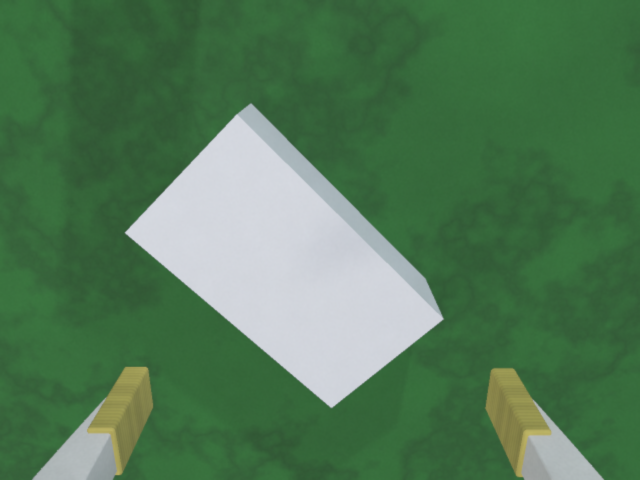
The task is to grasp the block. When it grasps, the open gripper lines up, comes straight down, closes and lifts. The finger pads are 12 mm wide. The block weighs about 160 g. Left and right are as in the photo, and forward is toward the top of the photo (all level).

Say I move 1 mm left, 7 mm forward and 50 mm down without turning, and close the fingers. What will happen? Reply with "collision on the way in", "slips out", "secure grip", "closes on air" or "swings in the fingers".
secure grip
